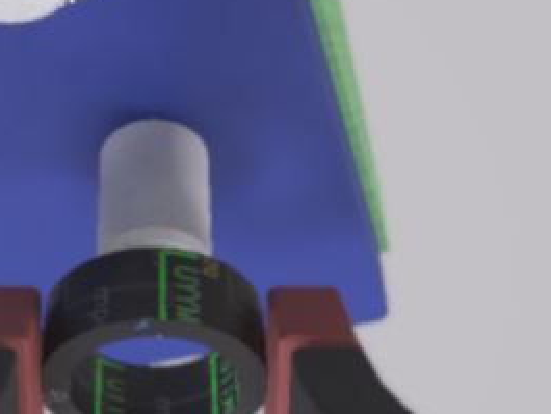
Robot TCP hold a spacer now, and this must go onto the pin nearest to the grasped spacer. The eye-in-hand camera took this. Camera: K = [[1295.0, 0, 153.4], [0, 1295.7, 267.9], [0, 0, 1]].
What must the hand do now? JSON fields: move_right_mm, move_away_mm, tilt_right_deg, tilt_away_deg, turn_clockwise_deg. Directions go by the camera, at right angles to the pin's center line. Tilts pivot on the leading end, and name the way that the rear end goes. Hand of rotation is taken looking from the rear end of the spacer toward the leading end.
{"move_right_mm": 0.0, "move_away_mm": 1.6, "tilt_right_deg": 0, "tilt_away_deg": 0, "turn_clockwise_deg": 0}
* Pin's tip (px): (154, 271)
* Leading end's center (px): (153, 316)
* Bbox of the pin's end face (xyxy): [105, 239, 202, 302]
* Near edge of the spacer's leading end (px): (153, 245)
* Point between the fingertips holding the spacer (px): (153, 360)
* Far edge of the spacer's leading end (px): (153, 380)
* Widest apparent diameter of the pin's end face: 98 px
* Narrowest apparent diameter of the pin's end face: 63 px
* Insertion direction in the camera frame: [0.00, -0.76, 0.64]
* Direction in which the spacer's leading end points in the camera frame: [0.00, -0.76, 0.64]
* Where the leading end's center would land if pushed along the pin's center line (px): (153, 265)
